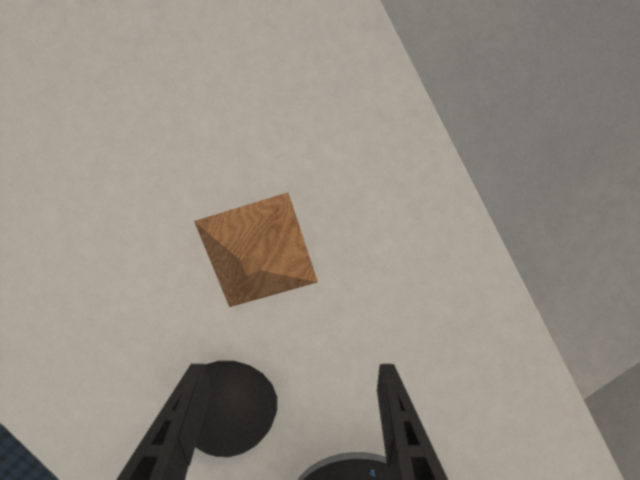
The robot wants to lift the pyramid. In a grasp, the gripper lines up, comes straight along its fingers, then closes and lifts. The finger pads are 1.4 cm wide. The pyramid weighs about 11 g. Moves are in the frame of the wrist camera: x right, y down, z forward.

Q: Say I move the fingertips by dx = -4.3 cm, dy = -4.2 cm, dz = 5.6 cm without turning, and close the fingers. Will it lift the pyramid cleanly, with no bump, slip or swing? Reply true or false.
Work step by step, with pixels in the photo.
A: Open fingertips: (151, 250) and (271, 250)
Their height above the table: 0.9 cm
Way in: a finger hits the pyramid at (271, 271).
Answer: false

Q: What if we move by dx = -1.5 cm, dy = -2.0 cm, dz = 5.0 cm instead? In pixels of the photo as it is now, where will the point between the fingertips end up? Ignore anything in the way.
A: (268, 297)

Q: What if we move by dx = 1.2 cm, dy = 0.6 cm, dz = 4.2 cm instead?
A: (326, 357)
